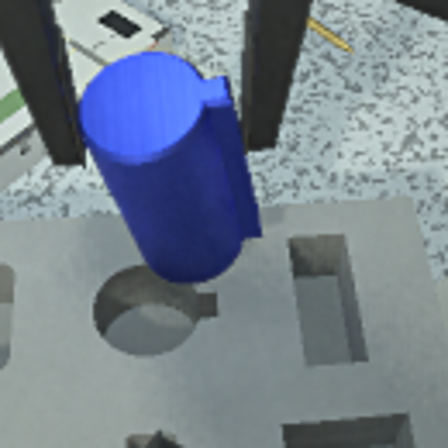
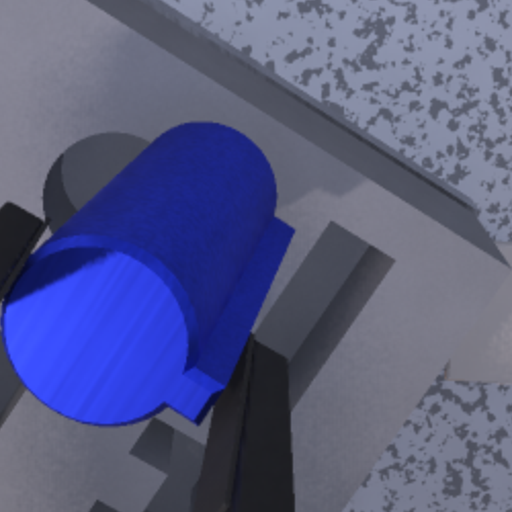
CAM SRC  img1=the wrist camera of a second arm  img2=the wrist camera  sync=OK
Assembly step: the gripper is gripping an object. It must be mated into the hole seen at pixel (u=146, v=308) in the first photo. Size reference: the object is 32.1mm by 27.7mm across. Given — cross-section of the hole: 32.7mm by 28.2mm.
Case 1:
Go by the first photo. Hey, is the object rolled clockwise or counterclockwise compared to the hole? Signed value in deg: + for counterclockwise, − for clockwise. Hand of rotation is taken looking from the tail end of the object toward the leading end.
1

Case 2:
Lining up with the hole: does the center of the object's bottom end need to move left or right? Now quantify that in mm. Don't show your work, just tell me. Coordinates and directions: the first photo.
left, 13 mm

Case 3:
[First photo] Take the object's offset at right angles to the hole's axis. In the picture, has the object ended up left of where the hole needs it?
No

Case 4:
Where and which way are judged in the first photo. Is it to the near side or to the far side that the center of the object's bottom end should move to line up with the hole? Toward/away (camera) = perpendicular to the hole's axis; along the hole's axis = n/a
near side

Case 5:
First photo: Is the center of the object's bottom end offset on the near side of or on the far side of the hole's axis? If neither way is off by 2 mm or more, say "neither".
far side

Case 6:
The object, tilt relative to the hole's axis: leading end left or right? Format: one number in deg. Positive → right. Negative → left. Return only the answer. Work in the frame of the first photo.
9

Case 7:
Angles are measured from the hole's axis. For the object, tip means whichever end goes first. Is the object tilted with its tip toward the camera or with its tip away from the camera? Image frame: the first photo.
It's tilted 8° with its tip away from the camera.
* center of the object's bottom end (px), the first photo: [192, 237]
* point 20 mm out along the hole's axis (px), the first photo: [141, 266]
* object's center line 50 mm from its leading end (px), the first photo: [152, 132]
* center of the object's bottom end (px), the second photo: [207, 189]
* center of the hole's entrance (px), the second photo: [114, 200]
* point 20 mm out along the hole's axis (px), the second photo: [100, 234]
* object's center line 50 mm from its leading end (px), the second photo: [122, 300]
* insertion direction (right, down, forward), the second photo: [-0.08, -0.16, 0.98]
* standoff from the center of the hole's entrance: 10 mm
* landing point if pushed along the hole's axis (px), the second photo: [209, 175]
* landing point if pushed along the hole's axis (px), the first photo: [193, 259]
